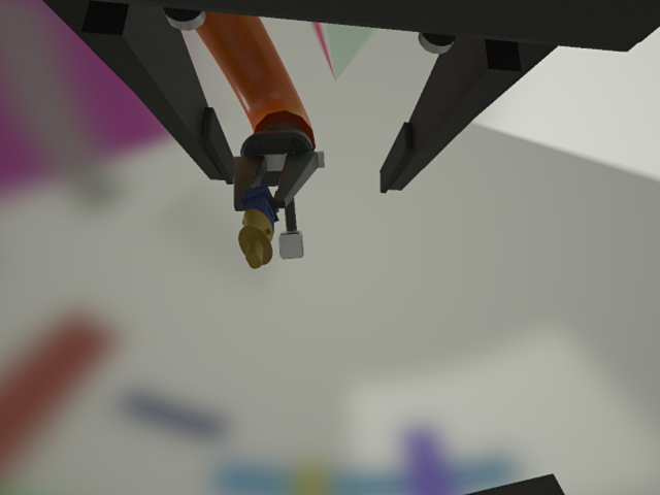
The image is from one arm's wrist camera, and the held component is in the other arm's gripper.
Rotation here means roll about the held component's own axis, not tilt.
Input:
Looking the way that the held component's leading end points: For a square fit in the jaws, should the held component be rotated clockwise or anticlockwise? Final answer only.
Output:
anticlockwise
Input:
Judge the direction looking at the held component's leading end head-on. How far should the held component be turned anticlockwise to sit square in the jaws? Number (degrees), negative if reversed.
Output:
-16
